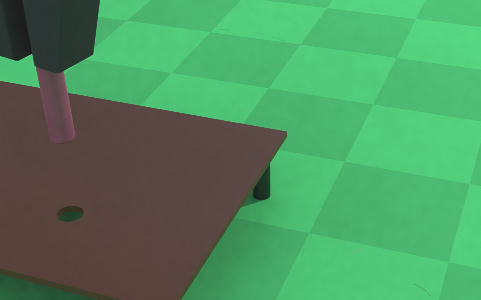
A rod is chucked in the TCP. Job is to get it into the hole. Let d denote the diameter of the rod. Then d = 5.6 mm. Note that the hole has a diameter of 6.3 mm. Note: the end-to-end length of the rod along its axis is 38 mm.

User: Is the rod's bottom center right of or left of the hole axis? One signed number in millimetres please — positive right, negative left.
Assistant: 1.0
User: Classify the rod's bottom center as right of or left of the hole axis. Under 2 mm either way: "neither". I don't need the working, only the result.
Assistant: neither
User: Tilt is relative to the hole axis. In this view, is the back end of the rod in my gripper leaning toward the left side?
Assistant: Yes
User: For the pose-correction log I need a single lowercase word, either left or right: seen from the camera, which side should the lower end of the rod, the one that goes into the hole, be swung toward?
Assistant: left
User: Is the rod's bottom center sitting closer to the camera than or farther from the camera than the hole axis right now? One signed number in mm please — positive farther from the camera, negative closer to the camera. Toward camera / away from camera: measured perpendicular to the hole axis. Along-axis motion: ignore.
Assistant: -0.3
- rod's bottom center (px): [62, 139]
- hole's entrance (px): [69, 213]
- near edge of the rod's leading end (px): [63, 144]
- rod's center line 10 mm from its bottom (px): [55, 99]
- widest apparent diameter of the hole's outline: 27 px
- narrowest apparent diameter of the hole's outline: 16 px
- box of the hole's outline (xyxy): [56, 205, 83, 221]
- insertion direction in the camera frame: [0.02, 0.85, 0.53]
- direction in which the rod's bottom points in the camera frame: [0.05, 0.84, 0.54]
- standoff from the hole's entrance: 20.6 mm
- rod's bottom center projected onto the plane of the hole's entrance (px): [74, 213]
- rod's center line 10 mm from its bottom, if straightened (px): [56, 99]
